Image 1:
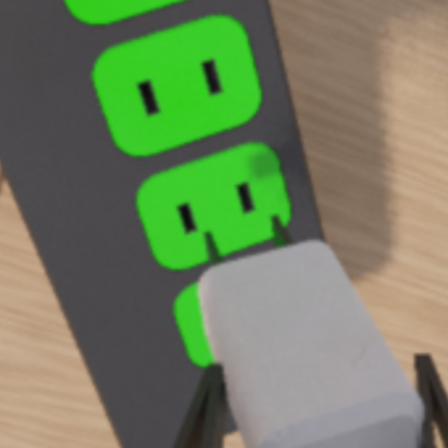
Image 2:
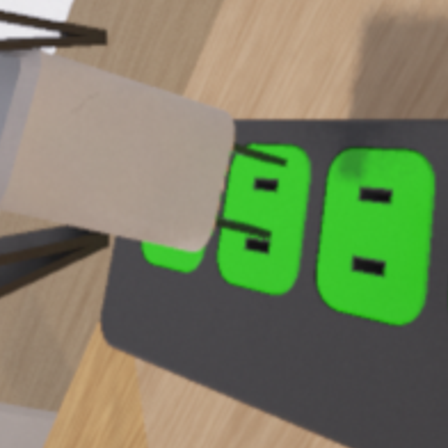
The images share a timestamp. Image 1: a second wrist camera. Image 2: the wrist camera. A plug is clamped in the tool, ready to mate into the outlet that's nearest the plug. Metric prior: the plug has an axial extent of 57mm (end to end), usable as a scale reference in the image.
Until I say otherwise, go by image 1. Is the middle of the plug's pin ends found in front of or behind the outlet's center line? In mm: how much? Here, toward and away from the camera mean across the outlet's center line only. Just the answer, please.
6 mm in front
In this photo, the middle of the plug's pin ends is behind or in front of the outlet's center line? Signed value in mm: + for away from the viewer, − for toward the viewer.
-6
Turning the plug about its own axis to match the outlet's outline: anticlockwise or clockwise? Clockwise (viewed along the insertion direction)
anticlockwise
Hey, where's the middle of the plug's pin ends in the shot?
[242, 235]
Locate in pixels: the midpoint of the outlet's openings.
[216, 208]
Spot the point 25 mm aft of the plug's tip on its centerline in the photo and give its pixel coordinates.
[280, 318]
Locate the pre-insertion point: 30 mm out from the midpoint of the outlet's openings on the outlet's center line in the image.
[254, 294]
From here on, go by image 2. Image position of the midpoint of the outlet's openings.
[371, 230]
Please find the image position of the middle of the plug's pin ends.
[268, 196]
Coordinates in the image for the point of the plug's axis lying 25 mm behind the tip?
[159, 166]
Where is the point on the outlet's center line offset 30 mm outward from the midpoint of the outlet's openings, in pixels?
[252, 197]
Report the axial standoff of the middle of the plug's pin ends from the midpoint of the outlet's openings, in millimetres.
21
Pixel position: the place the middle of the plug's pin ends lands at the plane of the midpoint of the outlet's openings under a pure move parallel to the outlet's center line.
[346, 217]
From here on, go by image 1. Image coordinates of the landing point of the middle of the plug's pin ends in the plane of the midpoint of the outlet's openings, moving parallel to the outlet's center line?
[217, 181]
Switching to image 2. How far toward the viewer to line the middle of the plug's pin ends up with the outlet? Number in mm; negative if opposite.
6
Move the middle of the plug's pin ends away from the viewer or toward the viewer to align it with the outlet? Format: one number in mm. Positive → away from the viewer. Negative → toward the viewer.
-6
